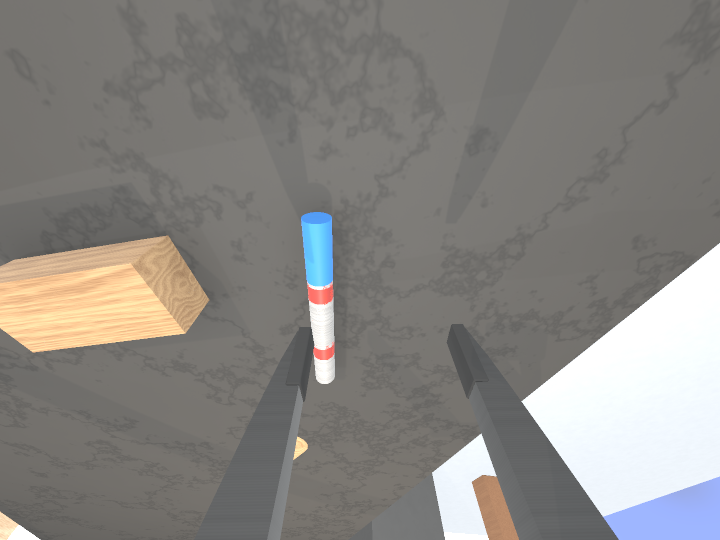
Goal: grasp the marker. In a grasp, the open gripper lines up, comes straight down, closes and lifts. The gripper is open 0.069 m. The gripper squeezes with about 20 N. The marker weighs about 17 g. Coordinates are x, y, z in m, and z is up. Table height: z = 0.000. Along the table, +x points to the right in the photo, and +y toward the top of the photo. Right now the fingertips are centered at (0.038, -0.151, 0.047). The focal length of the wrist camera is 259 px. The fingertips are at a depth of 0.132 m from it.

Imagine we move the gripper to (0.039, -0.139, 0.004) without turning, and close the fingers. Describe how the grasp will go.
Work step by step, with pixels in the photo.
Open fingertips: (321, 269) and (432, 267)
Their height above the table: 0.004 m
Way in: a finger hits the marker at (318, 285).
Answer: A finger hits the marker on the way in.

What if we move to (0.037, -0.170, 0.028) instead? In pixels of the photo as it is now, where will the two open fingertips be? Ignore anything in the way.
(318, 333) and (431, 331)

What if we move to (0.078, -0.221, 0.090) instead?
(390, 489) and (521, 487)

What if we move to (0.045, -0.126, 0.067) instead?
(317, 331) and (492, 328)

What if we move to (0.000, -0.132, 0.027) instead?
(241, 283) and (371, 281)

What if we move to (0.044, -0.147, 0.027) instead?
(326, 304) and (448, 302)

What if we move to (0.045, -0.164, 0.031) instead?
(331, 329) and (448, 327)

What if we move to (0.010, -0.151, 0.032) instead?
(266, 315) and (390, 312)
